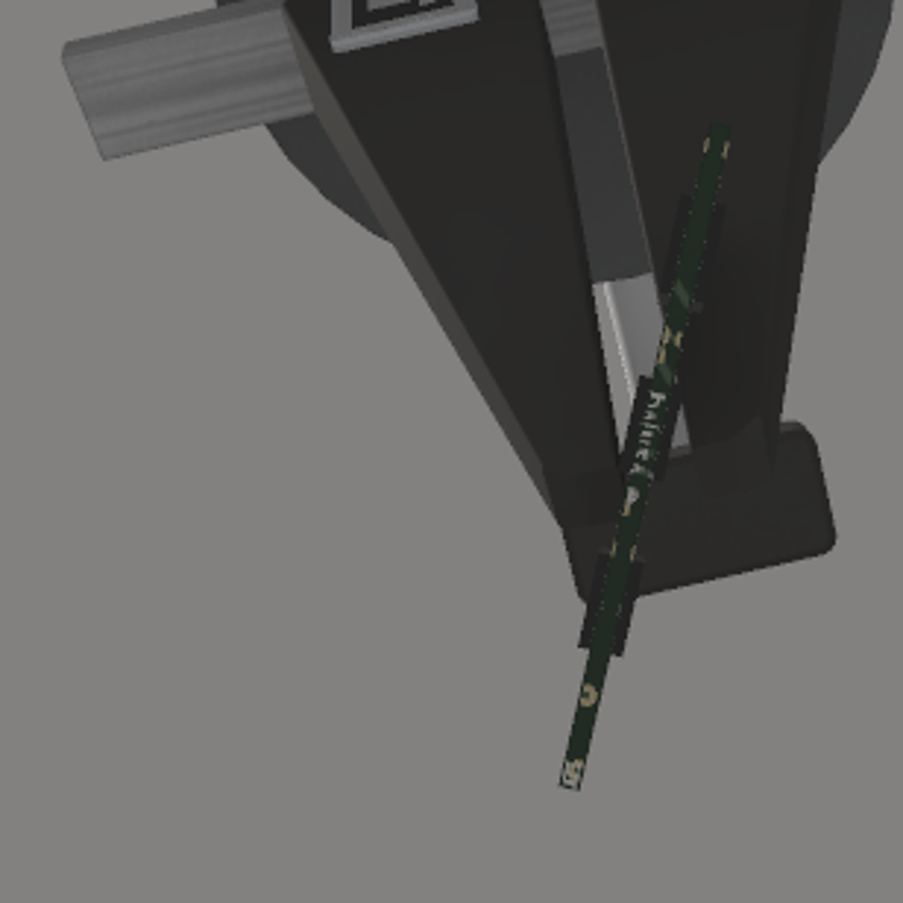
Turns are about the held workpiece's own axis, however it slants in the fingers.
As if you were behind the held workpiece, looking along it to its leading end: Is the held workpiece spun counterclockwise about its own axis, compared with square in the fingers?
yes
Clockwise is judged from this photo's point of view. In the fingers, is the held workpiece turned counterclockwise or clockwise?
clockwise
